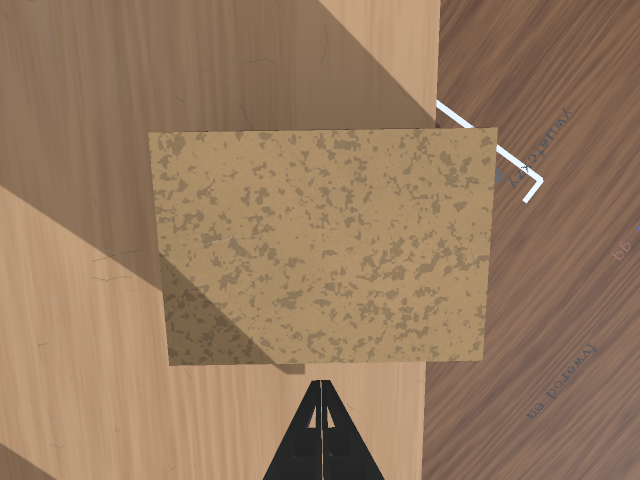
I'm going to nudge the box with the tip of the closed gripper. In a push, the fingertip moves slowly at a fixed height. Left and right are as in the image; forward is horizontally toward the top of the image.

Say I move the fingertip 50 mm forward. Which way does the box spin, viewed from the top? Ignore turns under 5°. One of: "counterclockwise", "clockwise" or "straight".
straight

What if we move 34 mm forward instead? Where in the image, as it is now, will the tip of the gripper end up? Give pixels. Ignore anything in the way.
[321, 292]
